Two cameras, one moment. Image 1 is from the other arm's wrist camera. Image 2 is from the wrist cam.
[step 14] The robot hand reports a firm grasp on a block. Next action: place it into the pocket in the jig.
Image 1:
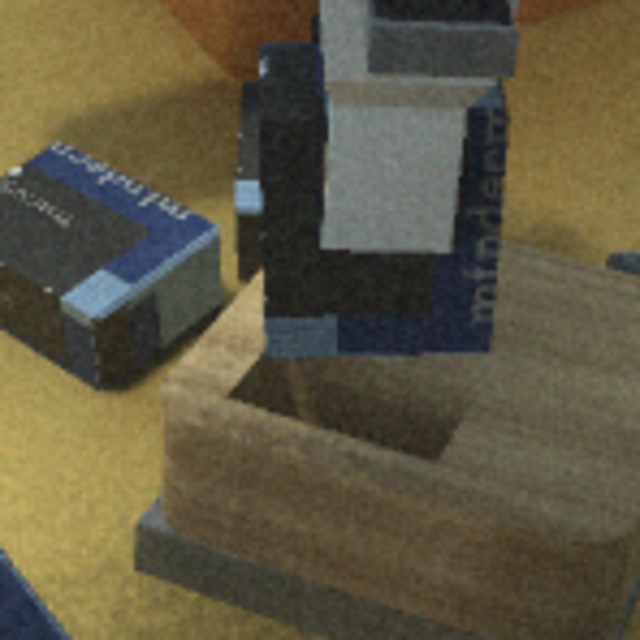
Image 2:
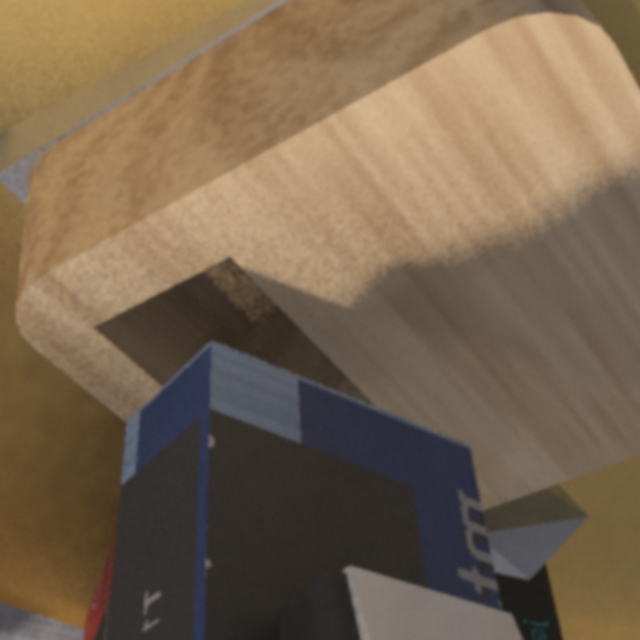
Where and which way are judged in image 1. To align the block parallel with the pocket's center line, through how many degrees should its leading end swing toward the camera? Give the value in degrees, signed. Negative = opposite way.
6
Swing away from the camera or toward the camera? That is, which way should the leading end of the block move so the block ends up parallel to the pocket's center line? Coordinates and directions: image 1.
toward
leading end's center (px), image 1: [375, 319]
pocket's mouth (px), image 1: [354, 394]
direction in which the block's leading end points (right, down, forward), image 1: [-0.03, 0.83, 0.56]
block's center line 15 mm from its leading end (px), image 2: [301, 551]
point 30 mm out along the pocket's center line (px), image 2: [270, 599]
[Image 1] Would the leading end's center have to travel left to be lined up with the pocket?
yes
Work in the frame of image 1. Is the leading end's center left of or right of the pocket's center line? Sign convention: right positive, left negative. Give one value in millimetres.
2
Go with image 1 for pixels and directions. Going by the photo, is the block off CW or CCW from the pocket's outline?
It's off 25° CCW.
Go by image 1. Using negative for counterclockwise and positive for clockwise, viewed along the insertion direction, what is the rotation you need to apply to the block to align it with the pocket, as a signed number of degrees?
+25°
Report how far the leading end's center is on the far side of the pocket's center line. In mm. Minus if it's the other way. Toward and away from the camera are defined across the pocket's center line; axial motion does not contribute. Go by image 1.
6
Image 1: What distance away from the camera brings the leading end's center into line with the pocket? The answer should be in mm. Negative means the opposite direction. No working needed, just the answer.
-6
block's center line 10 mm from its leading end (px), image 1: [376, 271]
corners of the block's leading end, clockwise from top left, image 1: [272, 286], [472, 282], [483, 354], [272, 357]
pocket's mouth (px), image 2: [239, 368]
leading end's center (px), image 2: [295, 425]
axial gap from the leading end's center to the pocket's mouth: 11 mm
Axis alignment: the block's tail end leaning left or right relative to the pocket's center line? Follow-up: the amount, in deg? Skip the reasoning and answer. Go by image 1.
left, 3°
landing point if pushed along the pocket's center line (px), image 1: [370, 375]
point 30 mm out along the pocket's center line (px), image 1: [366, 236]
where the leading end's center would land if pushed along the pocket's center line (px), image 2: [281, 351]
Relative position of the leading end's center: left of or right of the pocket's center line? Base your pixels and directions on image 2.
right
